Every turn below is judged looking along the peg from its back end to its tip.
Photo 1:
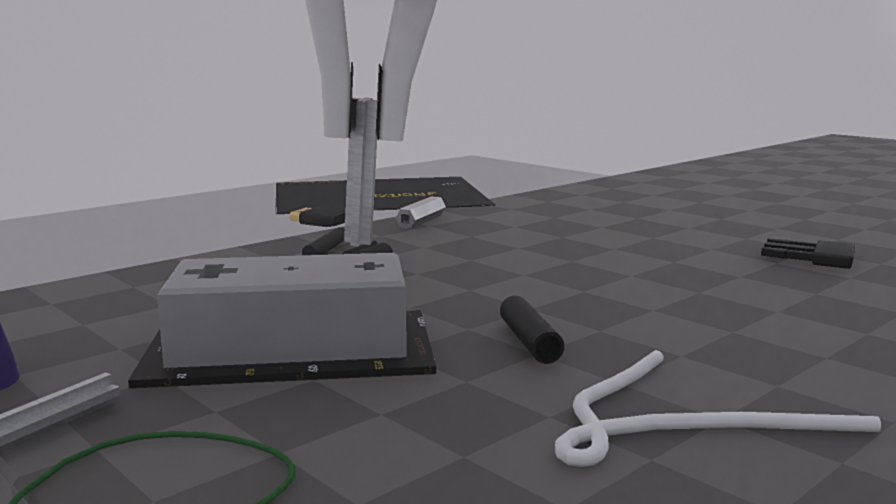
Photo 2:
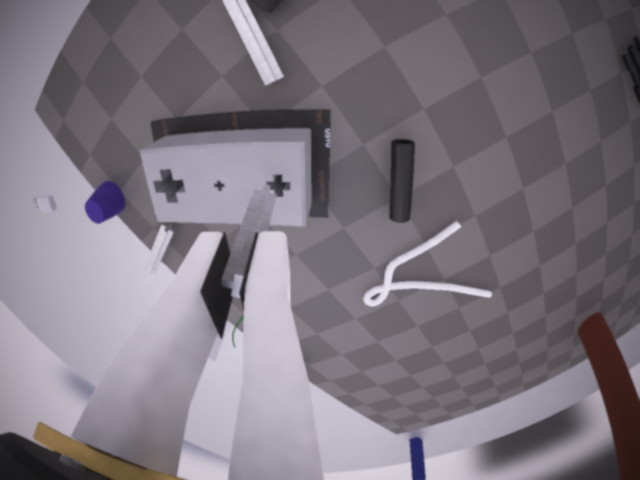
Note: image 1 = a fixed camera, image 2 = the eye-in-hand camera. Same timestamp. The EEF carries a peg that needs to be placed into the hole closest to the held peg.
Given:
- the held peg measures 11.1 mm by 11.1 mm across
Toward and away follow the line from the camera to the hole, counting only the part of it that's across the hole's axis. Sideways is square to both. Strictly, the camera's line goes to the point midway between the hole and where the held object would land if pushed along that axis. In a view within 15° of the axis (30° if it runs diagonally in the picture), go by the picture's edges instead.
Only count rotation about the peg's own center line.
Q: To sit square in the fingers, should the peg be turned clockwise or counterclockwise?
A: counterclockwise
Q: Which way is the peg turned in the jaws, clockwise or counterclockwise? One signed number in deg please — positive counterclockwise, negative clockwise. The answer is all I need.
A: -18
